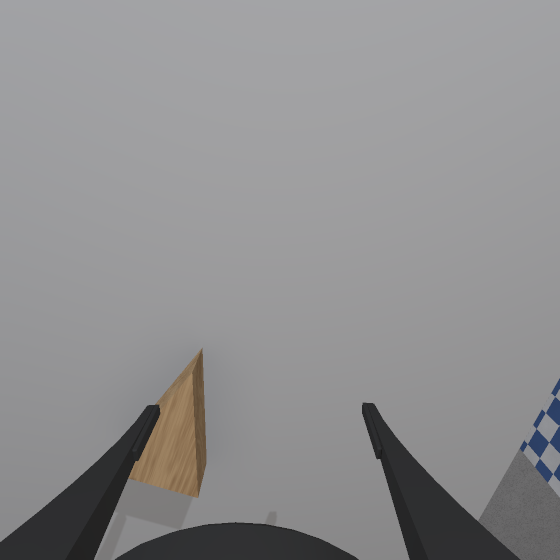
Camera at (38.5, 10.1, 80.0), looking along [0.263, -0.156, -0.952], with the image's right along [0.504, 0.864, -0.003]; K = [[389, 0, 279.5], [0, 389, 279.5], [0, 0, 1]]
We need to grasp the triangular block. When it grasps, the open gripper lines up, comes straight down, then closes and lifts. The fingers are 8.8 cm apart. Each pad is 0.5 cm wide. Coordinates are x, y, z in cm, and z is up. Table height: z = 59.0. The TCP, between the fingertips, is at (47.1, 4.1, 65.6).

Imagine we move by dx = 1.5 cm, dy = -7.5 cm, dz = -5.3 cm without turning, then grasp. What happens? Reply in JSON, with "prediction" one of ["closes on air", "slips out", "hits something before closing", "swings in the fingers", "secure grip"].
{"prediction": "secure grip"}
